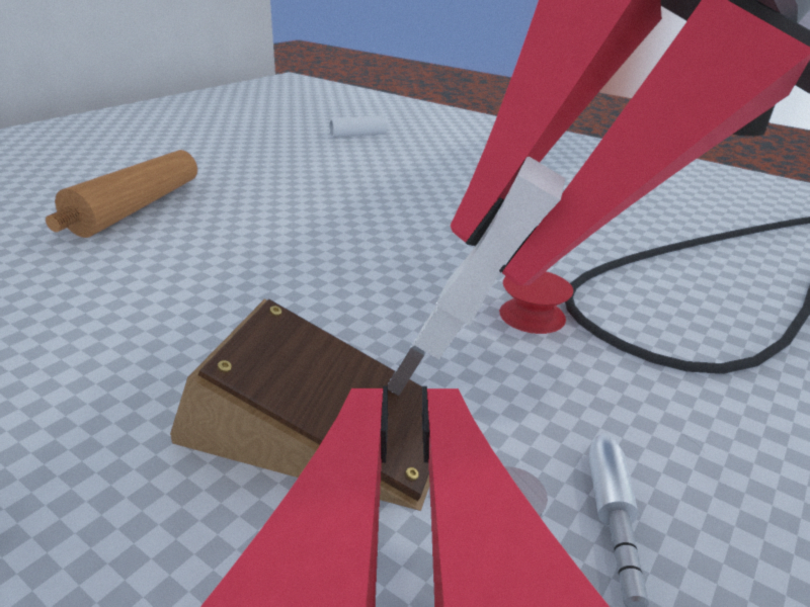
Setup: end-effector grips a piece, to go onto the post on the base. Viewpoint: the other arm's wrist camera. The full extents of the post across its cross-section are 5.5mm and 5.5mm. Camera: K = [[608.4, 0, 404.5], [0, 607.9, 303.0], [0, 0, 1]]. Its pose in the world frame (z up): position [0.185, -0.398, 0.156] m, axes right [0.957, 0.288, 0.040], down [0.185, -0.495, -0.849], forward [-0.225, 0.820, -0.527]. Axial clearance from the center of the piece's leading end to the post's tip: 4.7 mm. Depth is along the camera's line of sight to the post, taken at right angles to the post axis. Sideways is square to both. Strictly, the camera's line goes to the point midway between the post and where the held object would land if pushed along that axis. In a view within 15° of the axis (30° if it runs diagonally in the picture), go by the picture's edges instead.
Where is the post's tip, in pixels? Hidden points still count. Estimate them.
(421, 344)
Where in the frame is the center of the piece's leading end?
(430, 344)
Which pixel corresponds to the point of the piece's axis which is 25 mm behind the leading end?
(465, 291)
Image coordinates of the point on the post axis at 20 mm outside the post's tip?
(447, 302)
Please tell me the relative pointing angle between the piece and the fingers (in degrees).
20
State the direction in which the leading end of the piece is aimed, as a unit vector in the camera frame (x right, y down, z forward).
[-0.41, 0.69, 0.60]
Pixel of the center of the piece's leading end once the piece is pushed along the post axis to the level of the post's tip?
(424, 353)
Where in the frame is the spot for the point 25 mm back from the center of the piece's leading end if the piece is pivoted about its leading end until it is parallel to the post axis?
(464, 289)
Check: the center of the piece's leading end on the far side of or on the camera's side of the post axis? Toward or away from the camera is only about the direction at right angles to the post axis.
Camera's side
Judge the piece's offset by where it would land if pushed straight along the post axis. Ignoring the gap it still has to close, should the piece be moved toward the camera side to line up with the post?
No
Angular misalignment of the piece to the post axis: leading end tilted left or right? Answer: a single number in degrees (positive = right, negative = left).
-1
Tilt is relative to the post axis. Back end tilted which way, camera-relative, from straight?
Toward the camera.
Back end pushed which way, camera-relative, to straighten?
Away from the camera.
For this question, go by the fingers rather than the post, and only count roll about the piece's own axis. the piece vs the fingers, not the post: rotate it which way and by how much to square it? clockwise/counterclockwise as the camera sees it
clockwise, 21°
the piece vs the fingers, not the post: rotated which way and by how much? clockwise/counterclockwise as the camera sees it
counterclockwise, 21°
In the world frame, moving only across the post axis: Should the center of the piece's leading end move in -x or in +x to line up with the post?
-x
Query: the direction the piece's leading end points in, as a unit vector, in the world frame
[-0.40, 0.03, -0.91]
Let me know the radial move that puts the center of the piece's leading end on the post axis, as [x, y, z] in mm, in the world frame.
[-2.0, 3.6, 0.8]
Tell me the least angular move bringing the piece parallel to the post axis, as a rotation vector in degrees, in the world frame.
[-2, -1, 1]
